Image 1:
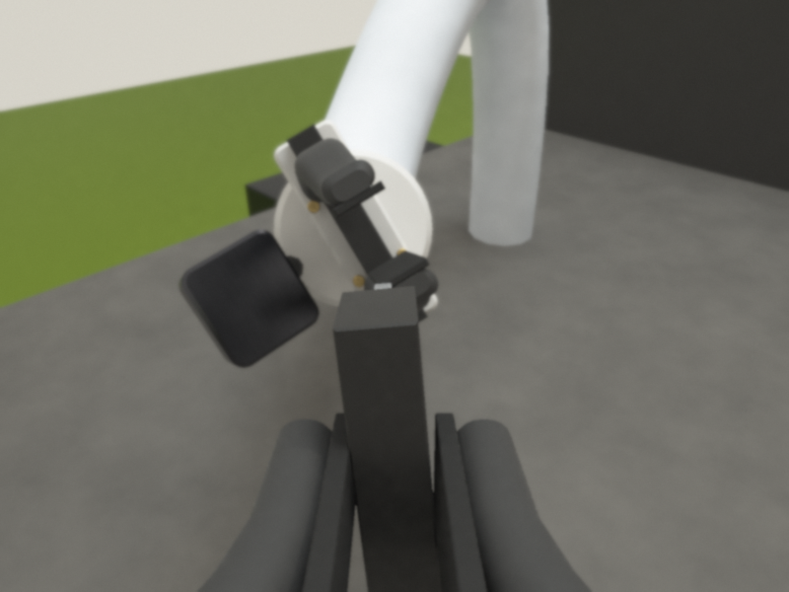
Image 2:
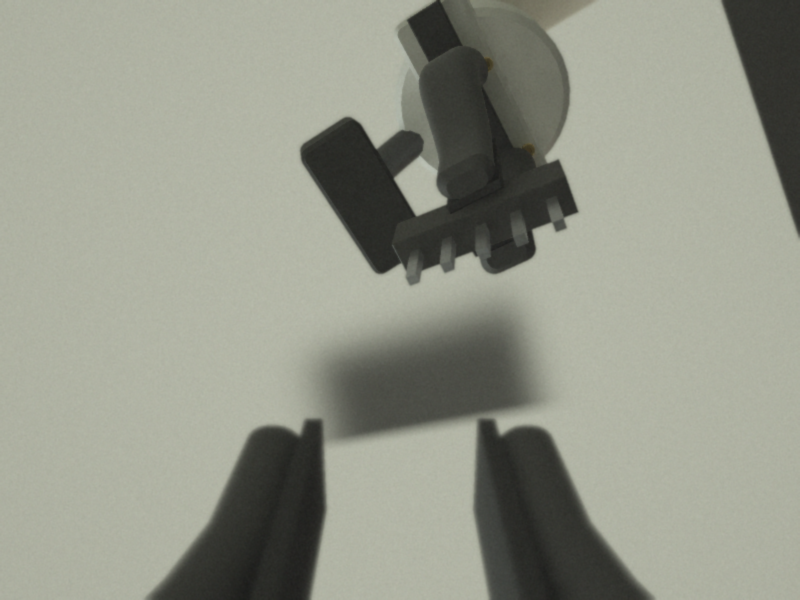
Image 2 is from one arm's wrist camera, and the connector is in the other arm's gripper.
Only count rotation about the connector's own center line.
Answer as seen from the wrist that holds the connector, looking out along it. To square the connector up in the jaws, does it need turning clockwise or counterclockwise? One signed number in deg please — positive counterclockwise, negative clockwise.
-5
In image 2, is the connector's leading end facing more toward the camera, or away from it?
Toward
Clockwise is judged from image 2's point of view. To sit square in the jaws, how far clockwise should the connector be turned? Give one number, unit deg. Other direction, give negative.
-5
